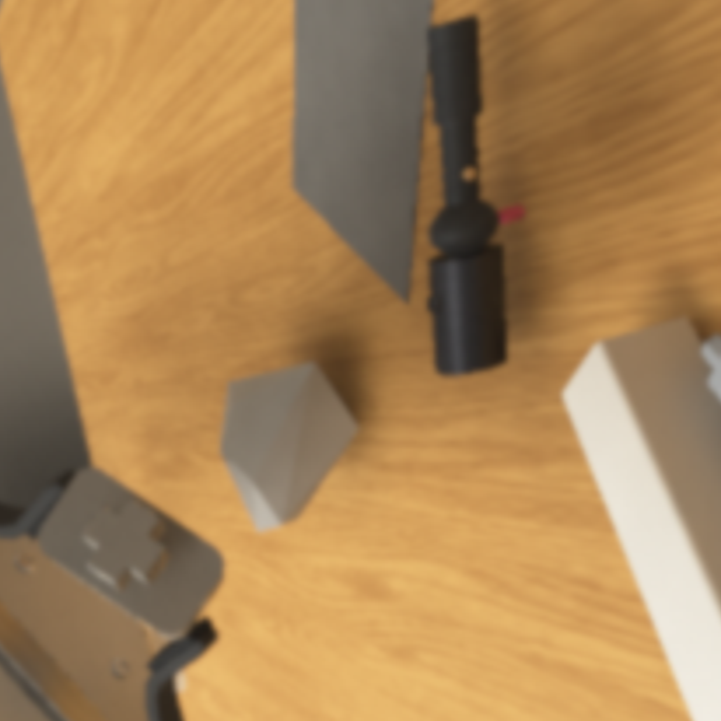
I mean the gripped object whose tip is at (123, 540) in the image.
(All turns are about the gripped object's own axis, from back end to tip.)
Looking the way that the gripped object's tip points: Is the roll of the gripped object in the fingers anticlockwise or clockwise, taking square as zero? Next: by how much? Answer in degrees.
13 deg clockwise
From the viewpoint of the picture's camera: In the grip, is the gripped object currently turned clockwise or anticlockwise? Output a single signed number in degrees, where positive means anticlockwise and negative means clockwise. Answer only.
13
